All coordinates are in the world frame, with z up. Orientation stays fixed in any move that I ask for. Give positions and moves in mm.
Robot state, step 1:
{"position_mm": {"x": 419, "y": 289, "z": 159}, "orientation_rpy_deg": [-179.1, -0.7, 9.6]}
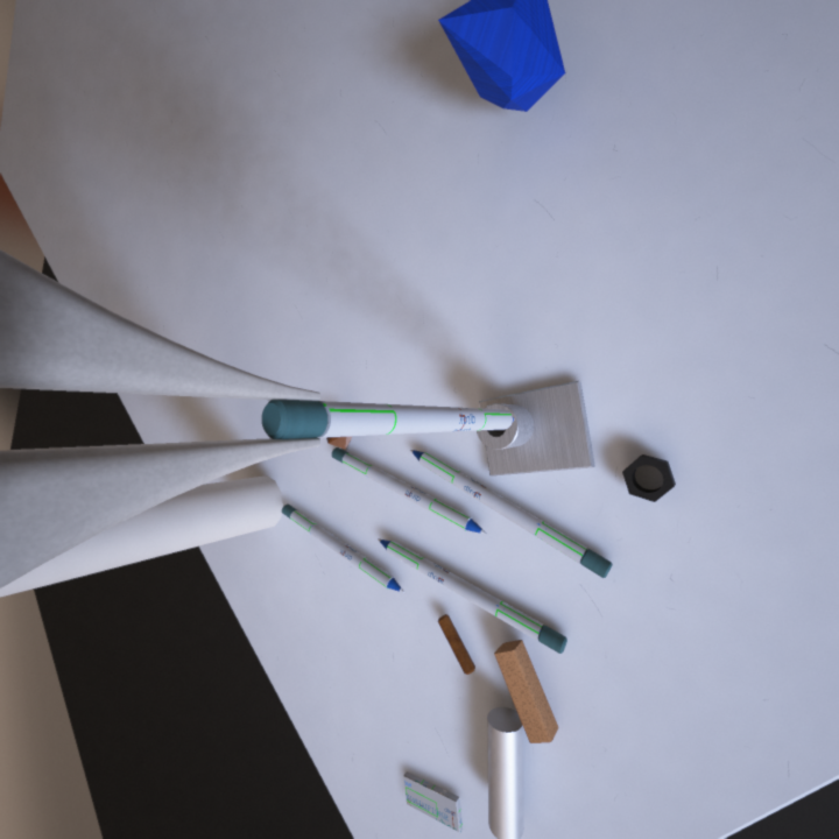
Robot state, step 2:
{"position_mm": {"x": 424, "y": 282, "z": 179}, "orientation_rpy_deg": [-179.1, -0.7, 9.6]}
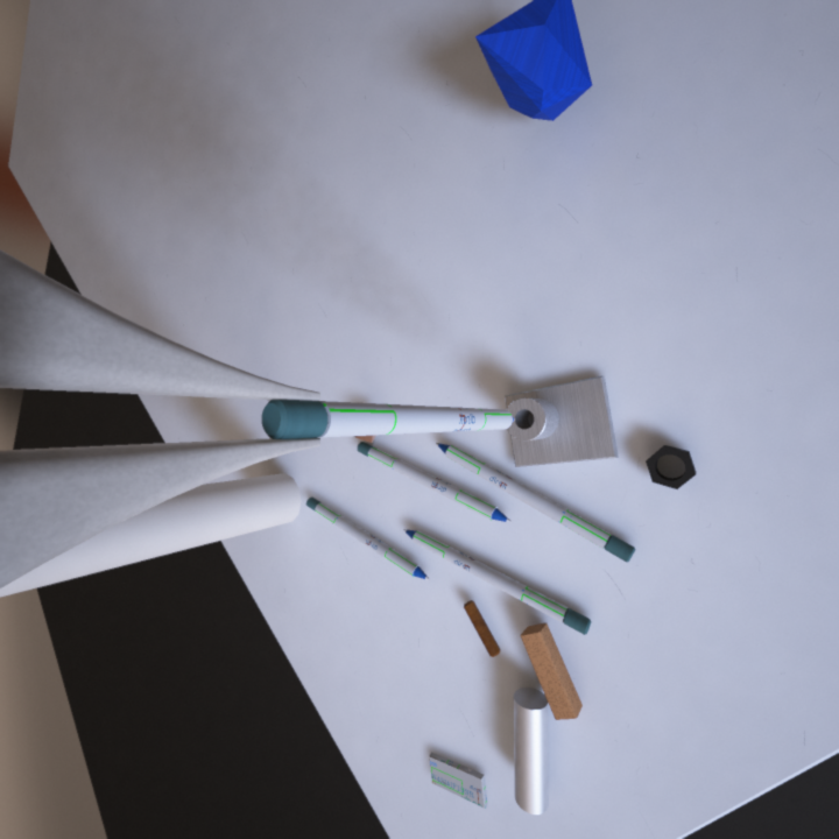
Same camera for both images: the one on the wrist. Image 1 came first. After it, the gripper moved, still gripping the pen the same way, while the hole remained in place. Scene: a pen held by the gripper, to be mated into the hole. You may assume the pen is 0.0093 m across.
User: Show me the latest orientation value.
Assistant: [-179.1, -0.7, 9.6]

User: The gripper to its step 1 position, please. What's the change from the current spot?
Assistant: {"x": -5, "y": 7, "z": -20}
